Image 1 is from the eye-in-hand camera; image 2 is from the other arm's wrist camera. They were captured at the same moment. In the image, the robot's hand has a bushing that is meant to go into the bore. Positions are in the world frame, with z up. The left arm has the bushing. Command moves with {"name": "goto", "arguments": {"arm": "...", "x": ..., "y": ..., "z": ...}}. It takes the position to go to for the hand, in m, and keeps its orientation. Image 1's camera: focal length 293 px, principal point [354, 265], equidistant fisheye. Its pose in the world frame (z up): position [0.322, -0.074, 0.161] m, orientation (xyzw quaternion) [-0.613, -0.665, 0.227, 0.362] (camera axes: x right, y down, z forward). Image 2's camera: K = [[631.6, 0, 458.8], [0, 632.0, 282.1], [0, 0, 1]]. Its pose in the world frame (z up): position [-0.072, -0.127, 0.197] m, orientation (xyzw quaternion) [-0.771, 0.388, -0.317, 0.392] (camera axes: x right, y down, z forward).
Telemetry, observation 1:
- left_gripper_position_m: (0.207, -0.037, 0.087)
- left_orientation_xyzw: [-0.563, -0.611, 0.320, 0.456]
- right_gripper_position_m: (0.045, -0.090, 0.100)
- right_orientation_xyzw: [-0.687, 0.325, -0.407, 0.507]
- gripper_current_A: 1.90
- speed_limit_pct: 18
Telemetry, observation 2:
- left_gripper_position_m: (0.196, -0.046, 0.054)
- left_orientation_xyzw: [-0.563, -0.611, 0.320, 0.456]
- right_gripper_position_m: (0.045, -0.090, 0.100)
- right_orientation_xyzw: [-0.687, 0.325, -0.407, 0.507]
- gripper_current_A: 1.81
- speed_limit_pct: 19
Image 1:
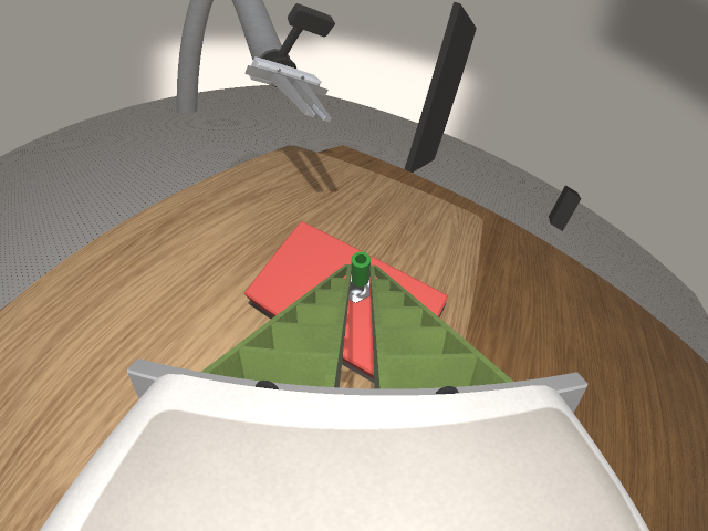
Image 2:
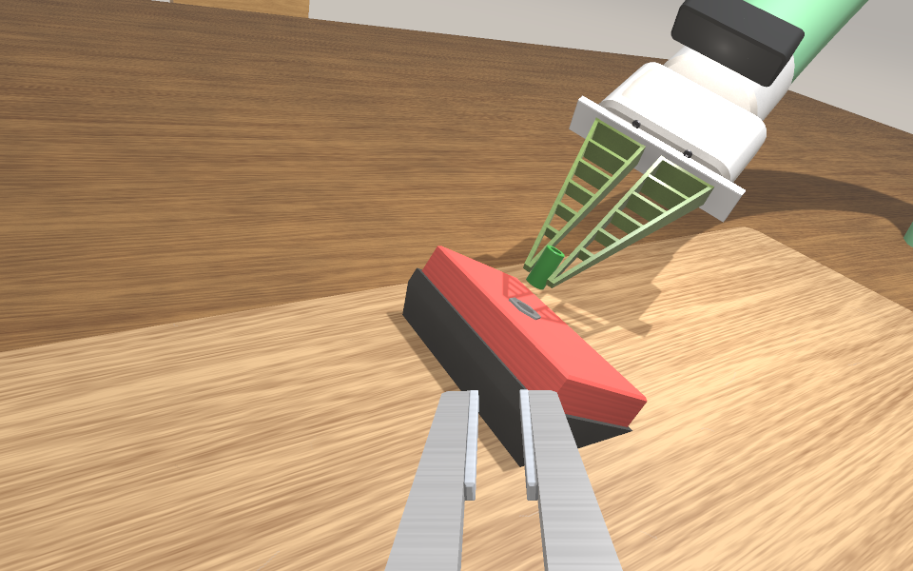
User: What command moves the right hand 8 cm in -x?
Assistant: {"name": "goto", "arguments": {"arm": "right", "x": -0.035, "y": -0.090, "z": 0.100}}
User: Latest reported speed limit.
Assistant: 19%
